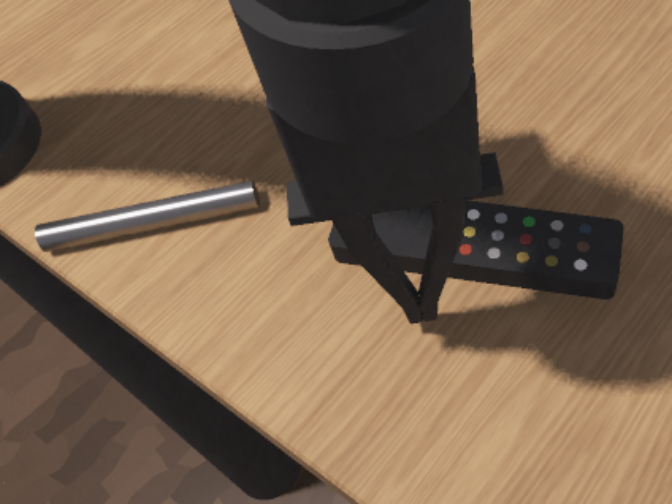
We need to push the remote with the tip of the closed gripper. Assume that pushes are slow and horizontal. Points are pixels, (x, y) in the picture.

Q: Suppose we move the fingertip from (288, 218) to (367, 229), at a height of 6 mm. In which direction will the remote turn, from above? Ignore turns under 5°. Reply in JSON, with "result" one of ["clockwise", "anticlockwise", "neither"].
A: {"result": "neither"}
